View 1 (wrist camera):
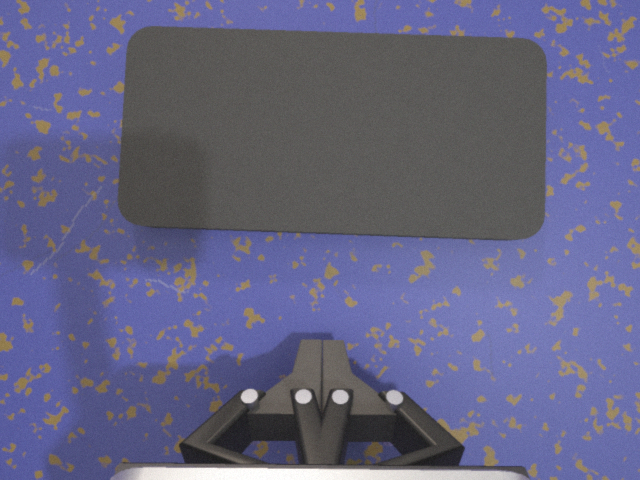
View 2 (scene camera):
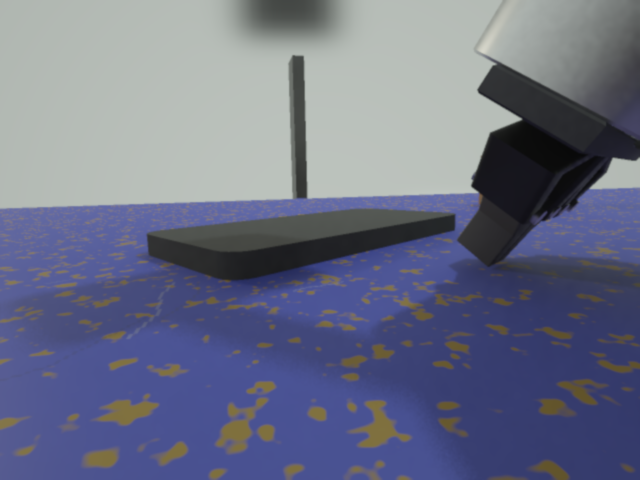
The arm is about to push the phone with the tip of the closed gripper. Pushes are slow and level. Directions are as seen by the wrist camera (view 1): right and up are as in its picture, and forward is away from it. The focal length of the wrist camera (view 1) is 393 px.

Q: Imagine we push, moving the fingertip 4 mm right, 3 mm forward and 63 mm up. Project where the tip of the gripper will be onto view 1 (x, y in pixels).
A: (332, 169)

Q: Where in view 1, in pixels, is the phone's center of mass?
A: (332, 135)

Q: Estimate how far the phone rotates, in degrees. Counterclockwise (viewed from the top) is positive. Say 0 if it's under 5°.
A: 0
